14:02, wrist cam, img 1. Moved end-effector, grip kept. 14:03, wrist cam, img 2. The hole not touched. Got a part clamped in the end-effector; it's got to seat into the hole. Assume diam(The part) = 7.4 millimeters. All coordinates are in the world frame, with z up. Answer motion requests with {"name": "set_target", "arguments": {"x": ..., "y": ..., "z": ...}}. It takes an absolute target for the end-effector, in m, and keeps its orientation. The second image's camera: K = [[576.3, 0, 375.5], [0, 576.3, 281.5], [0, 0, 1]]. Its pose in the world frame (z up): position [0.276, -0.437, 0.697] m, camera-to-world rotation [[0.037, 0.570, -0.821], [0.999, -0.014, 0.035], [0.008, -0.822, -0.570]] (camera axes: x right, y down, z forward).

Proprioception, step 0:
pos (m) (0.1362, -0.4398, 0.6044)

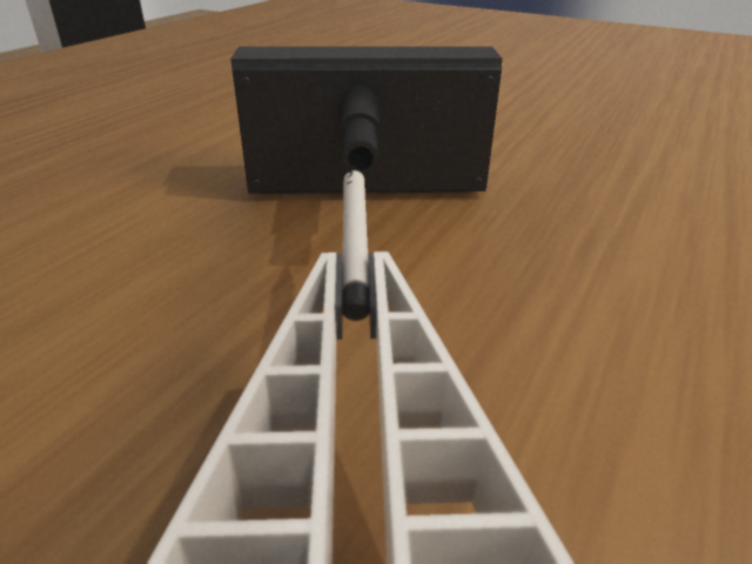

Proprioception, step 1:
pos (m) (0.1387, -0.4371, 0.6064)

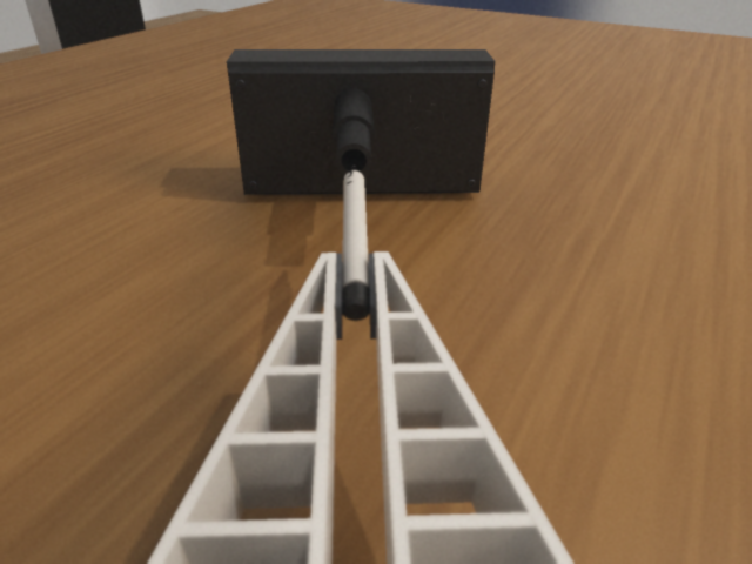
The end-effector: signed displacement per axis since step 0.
(0.0025, 0.0027, 0.0020)
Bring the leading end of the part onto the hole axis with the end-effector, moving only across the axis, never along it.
{"name": "set_target", "arguments": {"x": 0.1387, "y": -0.4371, "z": 0.6074}}
